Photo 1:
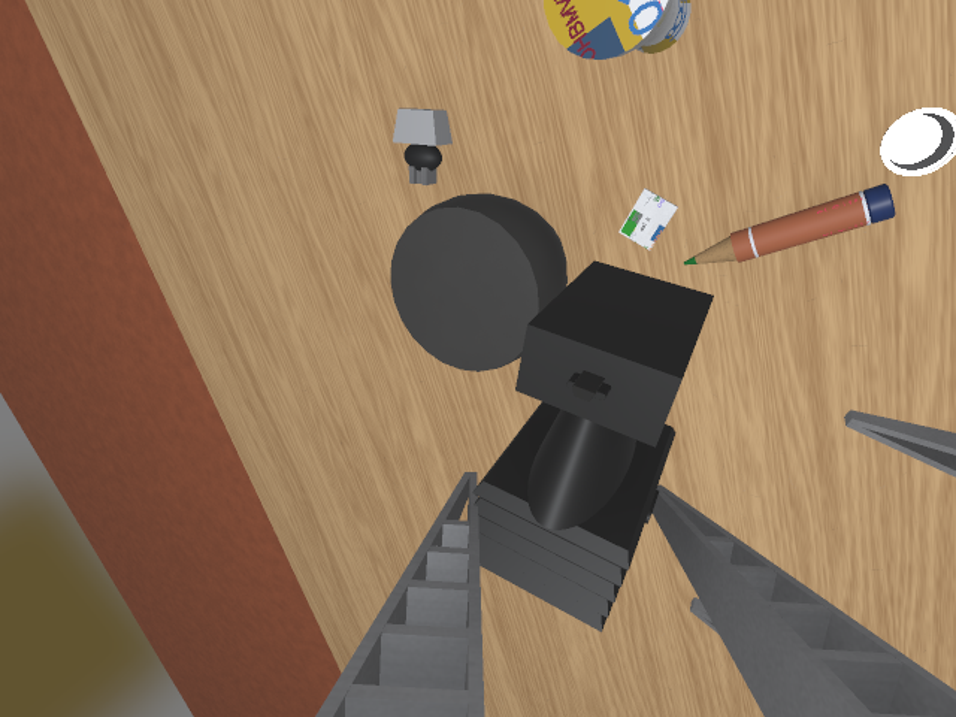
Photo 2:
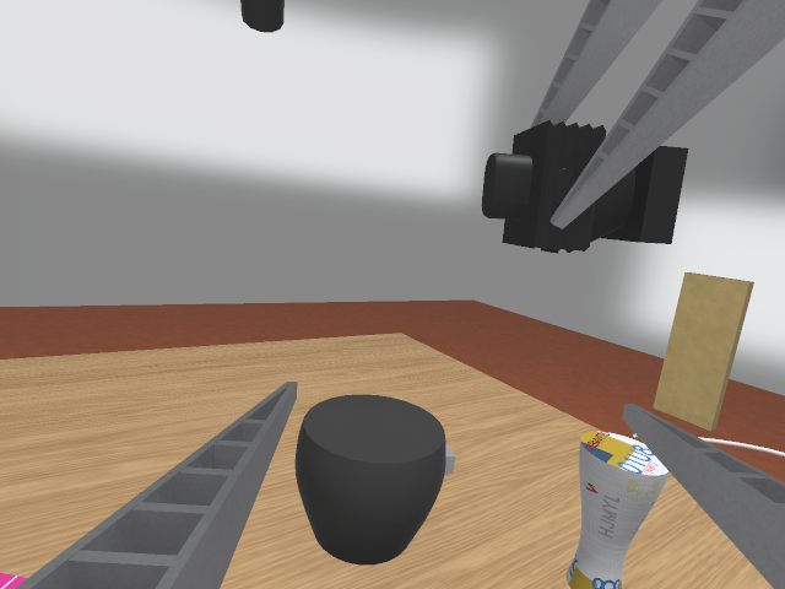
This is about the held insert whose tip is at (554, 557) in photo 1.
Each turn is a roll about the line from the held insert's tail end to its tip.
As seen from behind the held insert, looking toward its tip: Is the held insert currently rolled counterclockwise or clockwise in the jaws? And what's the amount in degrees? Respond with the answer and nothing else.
clockwise, 27°

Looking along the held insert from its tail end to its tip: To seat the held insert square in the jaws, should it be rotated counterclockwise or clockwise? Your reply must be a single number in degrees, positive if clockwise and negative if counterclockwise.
-27

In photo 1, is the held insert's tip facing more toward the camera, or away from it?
away

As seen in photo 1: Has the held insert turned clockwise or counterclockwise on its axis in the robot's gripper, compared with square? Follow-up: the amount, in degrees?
clockwise, 27°
